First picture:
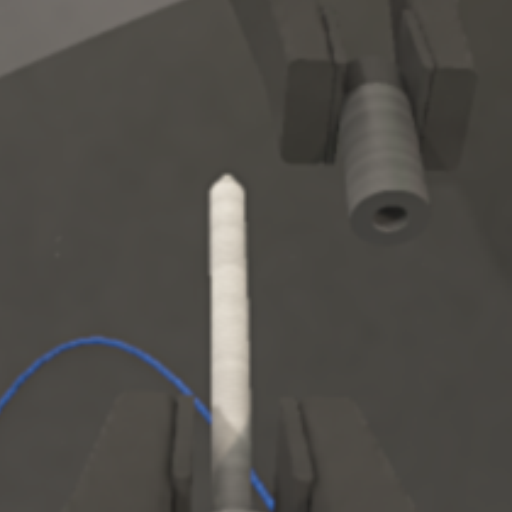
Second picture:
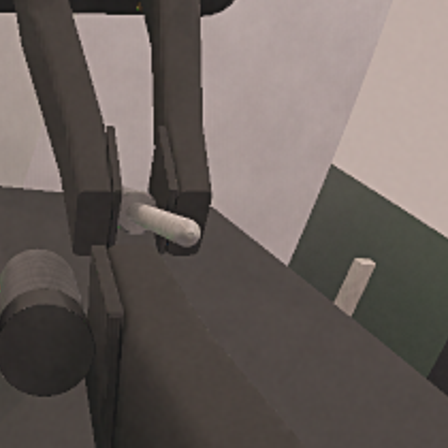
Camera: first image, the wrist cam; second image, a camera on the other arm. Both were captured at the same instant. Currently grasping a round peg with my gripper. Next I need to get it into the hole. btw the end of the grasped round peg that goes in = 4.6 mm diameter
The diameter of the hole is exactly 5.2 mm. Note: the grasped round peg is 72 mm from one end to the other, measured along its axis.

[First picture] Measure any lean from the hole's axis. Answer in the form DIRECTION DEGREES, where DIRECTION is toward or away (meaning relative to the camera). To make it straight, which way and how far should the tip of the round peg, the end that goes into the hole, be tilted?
away 6

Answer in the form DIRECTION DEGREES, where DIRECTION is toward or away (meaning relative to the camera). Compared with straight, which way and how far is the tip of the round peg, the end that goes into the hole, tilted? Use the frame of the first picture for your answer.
toward 6

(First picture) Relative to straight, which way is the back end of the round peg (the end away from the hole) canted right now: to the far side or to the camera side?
Far side

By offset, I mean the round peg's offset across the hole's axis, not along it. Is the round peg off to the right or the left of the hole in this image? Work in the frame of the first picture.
The left

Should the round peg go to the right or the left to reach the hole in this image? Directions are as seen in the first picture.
The right

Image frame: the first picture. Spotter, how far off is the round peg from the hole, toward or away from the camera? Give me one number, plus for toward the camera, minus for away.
+12.3 mm

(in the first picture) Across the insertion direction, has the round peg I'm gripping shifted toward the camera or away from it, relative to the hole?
It has shifted toward the camera.
